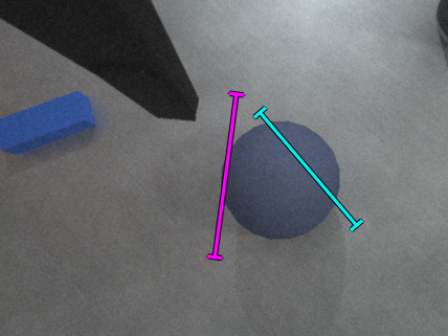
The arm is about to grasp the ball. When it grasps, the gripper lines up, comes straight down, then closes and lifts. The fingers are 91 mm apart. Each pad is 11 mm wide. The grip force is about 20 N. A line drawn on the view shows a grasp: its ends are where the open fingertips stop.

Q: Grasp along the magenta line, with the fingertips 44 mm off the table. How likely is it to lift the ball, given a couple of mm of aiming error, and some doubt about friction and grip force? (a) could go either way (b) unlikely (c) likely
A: b
